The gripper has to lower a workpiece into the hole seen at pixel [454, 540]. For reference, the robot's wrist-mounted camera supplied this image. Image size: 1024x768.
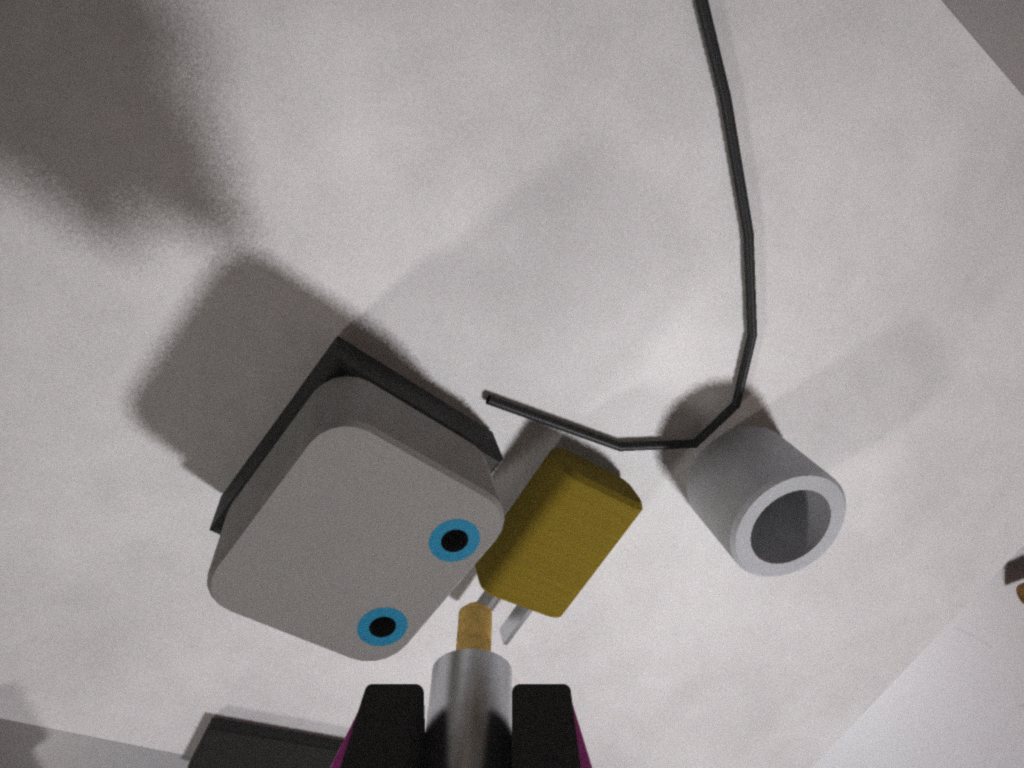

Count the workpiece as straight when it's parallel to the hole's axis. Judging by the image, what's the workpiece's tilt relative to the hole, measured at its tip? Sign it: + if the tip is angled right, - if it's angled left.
14°
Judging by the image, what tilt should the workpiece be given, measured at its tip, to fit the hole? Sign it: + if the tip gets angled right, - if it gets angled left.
-14°
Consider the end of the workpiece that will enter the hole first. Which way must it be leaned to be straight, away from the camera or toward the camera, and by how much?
Away from the camera, 9°
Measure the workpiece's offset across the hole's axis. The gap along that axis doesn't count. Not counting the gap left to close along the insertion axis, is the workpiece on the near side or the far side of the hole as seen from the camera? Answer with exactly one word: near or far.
near
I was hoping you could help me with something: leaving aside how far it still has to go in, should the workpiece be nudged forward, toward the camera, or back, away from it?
back
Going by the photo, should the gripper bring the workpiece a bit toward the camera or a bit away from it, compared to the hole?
A bit away from the camera, 12.9 mm.
